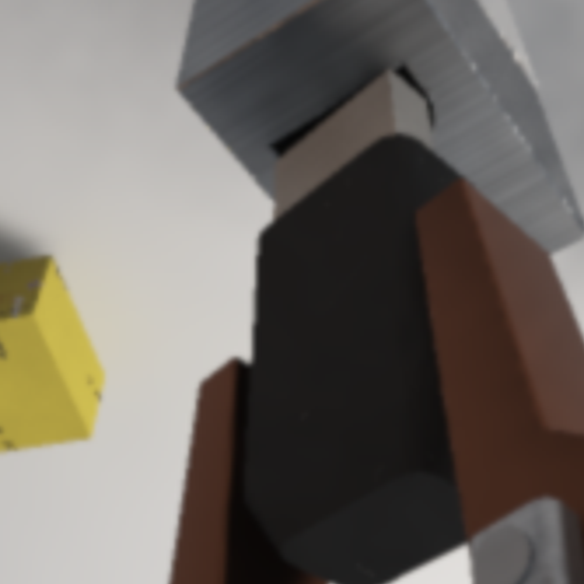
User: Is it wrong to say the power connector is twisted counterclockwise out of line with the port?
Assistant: No

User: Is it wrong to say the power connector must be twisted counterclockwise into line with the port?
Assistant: Yes

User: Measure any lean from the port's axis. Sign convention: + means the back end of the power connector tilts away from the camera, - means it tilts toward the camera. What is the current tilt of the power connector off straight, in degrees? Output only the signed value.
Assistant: +6.0

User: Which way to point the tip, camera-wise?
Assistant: Away from the camera.
